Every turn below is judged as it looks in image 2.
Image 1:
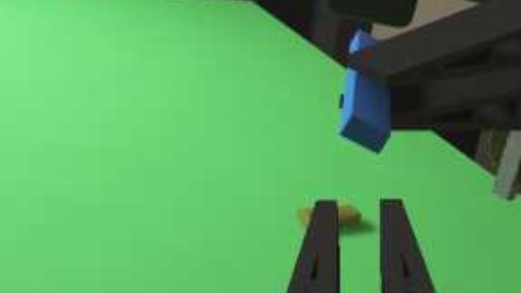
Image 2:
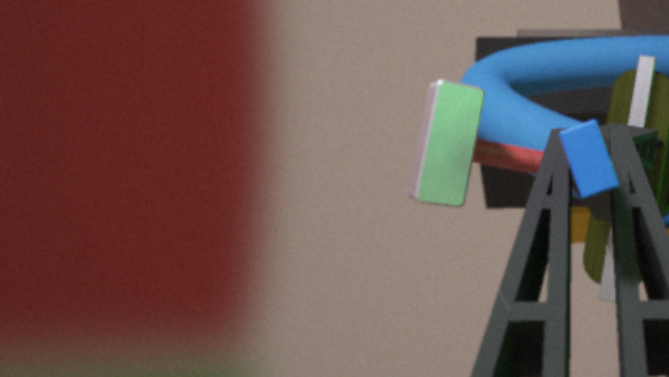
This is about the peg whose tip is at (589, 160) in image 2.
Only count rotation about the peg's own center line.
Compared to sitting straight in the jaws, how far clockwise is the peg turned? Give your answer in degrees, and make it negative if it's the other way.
-18
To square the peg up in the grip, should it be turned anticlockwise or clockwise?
clockwise
